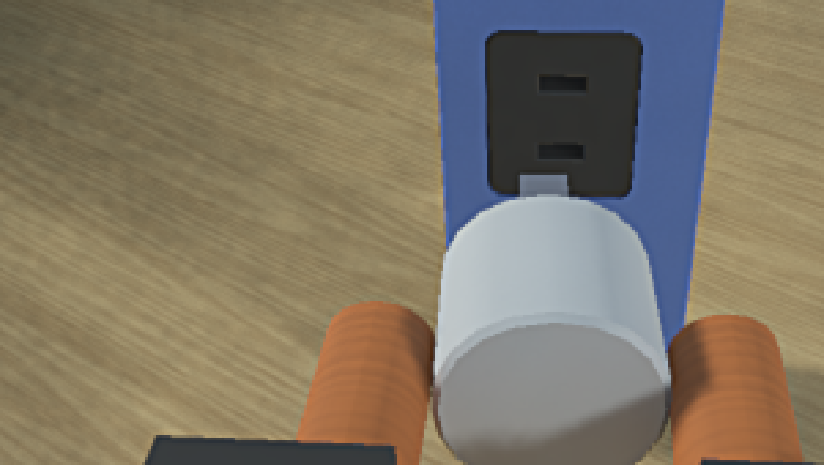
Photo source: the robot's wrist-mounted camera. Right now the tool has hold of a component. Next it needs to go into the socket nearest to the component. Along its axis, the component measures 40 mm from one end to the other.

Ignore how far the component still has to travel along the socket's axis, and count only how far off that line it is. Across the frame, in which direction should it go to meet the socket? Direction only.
right
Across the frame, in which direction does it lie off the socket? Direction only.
left
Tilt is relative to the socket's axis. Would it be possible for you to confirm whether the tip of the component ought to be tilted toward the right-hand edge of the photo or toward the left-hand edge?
It ought to be tilted toward the right-hand edge.
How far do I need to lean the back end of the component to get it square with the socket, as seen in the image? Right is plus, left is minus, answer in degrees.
-3°
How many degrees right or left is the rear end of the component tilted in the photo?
3° right.
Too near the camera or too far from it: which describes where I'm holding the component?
Too near the camera.
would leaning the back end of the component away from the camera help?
yes
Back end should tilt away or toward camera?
away
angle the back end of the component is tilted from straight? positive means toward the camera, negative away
+3°
